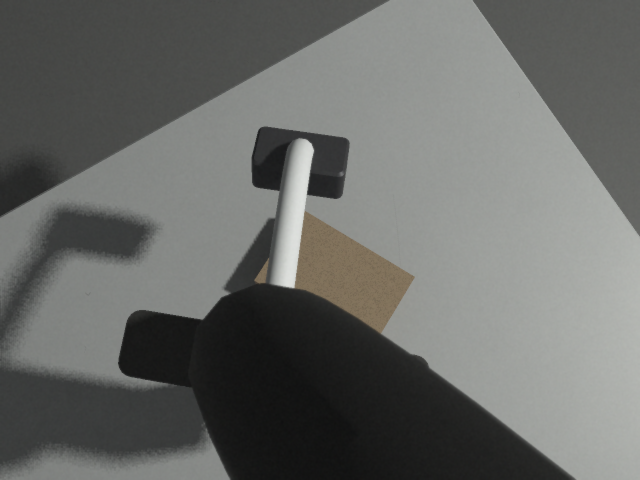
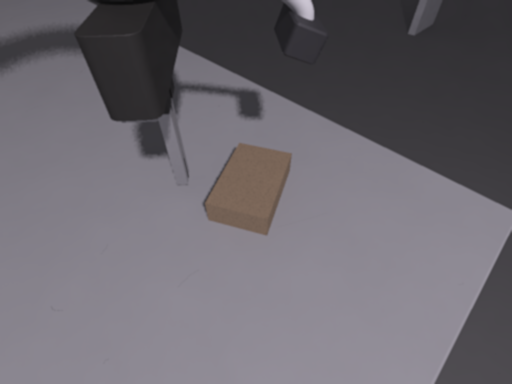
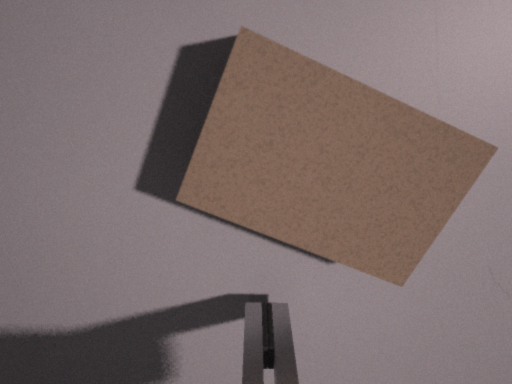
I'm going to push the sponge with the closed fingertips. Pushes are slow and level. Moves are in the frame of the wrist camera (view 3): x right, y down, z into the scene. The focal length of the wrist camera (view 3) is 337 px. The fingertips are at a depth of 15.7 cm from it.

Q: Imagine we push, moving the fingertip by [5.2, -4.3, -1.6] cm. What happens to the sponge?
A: It slides, and turns counterclockwise by about 20° (seen from above).

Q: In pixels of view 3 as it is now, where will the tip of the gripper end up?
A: [390, 222]

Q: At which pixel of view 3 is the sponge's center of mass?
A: [325, 164]
